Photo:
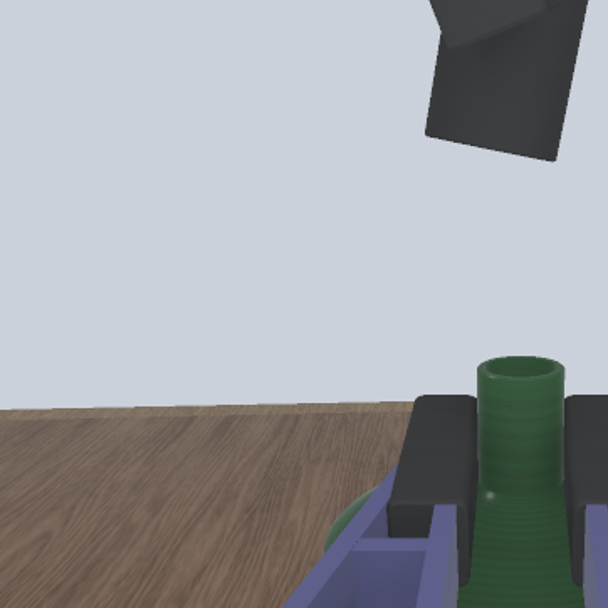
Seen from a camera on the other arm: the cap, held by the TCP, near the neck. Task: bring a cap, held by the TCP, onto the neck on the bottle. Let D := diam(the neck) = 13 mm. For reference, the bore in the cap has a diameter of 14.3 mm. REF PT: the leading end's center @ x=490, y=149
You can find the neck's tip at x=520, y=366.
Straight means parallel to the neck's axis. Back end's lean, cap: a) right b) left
a

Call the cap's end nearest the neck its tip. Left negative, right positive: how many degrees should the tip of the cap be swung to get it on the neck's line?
11°

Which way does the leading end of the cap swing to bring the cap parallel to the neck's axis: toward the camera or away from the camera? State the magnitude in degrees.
Away, 2°

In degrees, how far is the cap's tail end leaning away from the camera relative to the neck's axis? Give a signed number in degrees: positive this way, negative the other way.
+2

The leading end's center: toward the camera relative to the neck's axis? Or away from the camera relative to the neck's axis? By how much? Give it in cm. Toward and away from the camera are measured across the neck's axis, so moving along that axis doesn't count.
Away, 0.19 cm

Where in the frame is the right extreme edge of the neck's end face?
x=564, y=366

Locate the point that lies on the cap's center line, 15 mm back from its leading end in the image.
x=510, y=35

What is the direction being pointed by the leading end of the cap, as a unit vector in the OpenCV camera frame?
[-0.19, 0.95, 0.26]

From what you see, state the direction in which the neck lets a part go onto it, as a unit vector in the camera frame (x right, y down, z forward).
[0.00, 0.95, 0.30]

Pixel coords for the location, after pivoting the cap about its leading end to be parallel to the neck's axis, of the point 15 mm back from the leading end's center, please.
x=489, y=33

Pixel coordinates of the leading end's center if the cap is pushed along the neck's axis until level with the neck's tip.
x=492, y=363
